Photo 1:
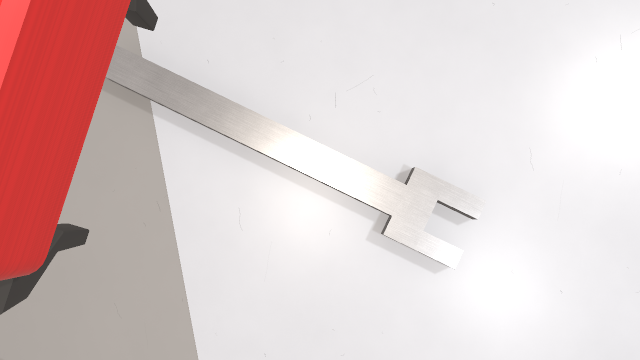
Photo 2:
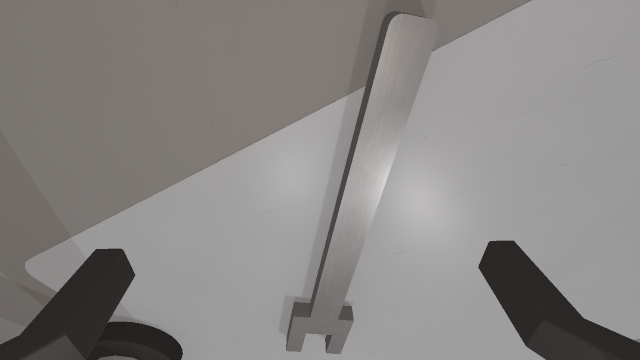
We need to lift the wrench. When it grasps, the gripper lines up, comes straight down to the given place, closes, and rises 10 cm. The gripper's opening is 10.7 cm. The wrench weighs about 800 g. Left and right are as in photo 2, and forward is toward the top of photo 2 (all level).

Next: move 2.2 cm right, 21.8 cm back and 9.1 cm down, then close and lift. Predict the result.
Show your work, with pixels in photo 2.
Open fingertips: [279, 348] and [392, 344]
Their height above the table: 0.9 cm
Way in: clear.
The fingers overlap it by 0.5 cm from their tips.
Width at the pads: 5.1 cm
Once gripped, the pads press on it head-on.
Weight: about 800 g
Center of mass: [342, 250], 12.5 cm horizontally from the middle of where it's gripped
That's more twist than the pads can resist.
Answer: It swings in the fingers, since they grip too far from its center of mass.

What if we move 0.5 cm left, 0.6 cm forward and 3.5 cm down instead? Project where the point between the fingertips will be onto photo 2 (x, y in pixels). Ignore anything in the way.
[295, 180]

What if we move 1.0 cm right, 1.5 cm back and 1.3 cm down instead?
[337, 260]
